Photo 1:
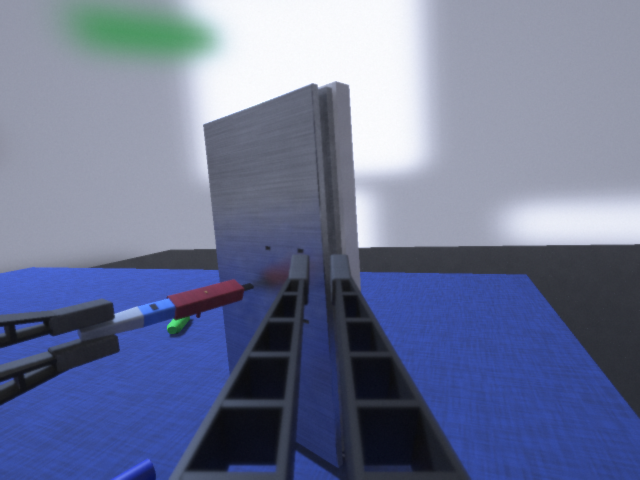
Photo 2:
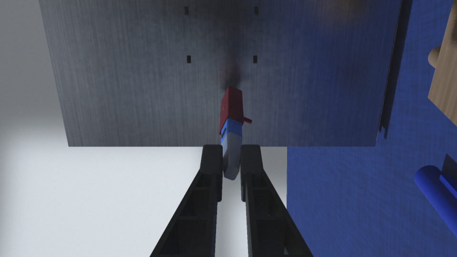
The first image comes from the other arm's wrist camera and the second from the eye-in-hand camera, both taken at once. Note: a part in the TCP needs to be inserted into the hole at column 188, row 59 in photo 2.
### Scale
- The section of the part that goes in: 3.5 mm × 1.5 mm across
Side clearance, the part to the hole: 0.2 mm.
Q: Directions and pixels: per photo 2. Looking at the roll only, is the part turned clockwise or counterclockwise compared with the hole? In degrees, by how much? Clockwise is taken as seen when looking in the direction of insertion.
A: Hard to tell from this view: somewhere between 43 deg clockwise and 9 deg clockwise. A closer look or another angle would help.
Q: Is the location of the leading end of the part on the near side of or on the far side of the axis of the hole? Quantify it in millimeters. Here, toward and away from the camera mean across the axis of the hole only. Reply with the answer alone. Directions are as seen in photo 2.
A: 12.6 mm to the far side
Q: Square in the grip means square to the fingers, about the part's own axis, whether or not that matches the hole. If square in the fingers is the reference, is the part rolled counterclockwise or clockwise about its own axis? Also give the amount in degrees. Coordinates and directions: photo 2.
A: Hard to tell from this view: probably between 34 deg clockwise and 0 deg. I'd look again from closer, or from another side.
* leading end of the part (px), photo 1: (251, 285)
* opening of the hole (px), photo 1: (267, 248)
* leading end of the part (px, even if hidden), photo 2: (231, 90)
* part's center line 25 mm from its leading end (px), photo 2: (231, 110)
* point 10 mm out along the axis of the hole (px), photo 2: (186, 65)
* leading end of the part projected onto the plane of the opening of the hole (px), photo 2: (231, 90)
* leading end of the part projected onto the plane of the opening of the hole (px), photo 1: (252, 285)
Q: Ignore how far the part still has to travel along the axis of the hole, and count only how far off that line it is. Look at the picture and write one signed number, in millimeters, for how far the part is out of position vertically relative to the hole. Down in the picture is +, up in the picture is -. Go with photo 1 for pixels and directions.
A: +16.6 mm
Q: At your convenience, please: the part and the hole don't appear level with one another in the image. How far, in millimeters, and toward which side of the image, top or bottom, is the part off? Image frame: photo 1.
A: Toward the bottom, 16.6 mm
